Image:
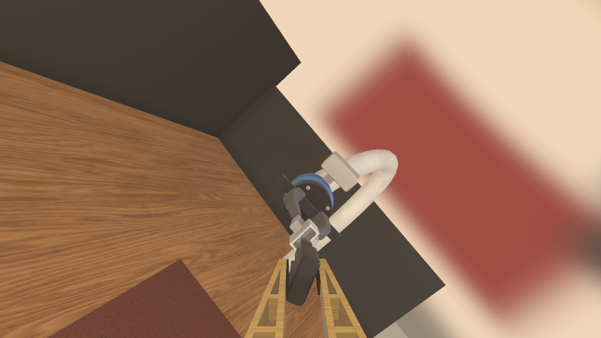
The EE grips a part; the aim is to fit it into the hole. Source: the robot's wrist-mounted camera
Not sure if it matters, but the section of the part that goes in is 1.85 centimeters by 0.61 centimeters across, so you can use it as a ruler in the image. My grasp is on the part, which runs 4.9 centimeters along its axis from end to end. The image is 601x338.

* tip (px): [300, 252]
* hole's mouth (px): [304, 239]
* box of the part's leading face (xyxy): [290, 237, 311, 266]
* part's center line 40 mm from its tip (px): [302, 274]
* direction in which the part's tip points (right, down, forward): [0.00, 0.00, 1.00]
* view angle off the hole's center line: 13 degrees
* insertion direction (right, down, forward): [0.00, 0.00, 1.00]
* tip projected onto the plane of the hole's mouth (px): [299, 232]
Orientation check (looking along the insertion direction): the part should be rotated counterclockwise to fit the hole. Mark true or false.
False
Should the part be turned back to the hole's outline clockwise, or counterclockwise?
clockwise
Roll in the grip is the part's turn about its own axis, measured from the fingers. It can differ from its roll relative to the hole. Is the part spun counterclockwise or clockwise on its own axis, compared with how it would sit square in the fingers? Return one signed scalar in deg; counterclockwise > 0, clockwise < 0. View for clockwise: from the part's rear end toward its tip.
-23
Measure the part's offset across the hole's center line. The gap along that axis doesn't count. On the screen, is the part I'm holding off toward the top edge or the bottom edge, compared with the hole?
top
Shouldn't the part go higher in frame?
No
